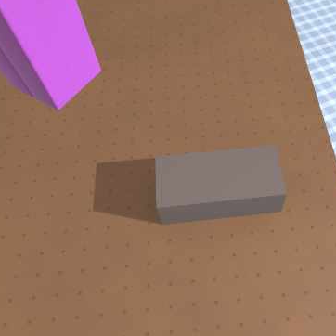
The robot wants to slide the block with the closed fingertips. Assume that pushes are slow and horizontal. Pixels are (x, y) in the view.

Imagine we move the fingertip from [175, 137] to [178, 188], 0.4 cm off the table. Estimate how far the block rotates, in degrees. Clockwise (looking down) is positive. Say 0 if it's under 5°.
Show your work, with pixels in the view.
In the view, it goes mostly down.
The center of mass is at [219, 184]. Projected to the push's height, it's at [219, 190].
The push's line passes left of the center of mass.
Pushing down, left of the center of mass, turns it counterclockwise.
Answer: -32
